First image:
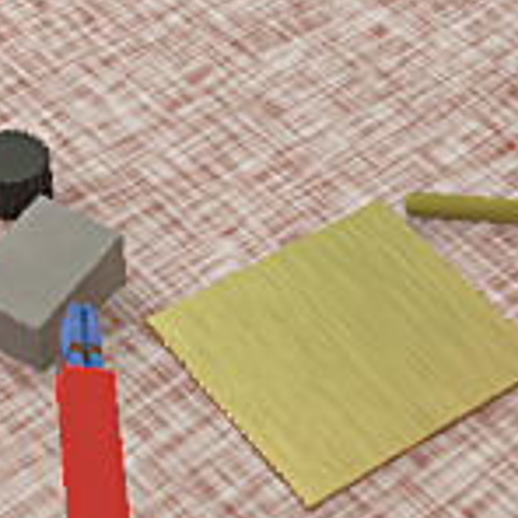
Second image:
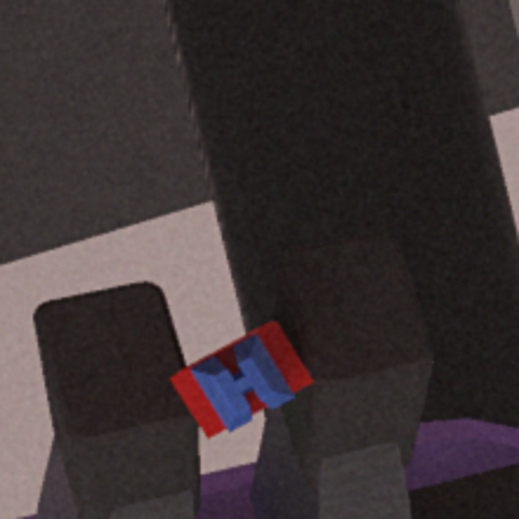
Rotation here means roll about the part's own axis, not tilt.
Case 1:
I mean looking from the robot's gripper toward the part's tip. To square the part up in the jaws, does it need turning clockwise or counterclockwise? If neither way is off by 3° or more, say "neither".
counterclockwise

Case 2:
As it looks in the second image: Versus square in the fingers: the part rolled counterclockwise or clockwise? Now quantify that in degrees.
counterclockwise, 16°

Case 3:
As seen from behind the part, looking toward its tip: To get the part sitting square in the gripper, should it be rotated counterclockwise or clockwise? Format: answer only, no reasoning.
counterclockwise

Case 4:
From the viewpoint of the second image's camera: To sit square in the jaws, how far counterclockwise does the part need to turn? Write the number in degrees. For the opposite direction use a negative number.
-16

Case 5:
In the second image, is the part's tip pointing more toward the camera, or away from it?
toward
